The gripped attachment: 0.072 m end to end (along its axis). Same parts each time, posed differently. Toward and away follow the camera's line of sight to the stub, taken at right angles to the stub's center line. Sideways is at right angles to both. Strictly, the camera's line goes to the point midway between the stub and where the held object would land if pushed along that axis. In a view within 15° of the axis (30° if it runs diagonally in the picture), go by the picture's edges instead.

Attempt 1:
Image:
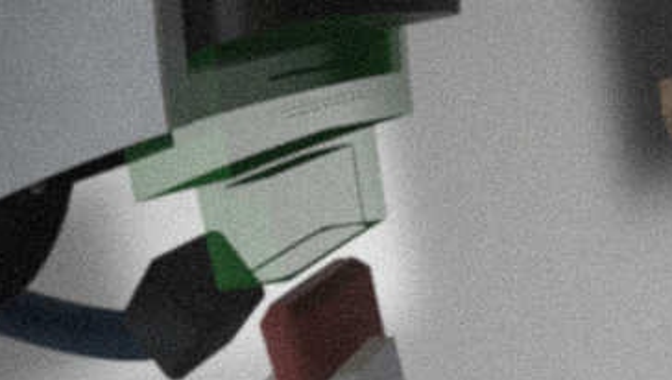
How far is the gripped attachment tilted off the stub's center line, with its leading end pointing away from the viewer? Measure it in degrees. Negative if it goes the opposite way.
0
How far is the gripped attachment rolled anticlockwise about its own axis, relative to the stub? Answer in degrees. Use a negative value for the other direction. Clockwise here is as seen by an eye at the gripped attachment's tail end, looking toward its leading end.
0
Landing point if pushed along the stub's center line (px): (314, 279)

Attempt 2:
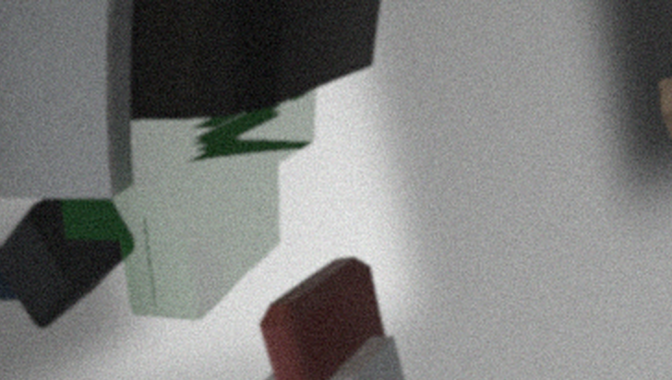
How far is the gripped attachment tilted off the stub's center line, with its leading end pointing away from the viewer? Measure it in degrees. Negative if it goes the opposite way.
11
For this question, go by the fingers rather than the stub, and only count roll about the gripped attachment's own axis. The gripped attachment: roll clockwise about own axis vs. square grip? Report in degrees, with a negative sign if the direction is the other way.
0
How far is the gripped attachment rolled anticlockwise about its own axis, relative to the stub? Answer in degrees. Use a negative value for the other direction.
9
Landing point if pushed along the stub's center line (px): (215, 294)
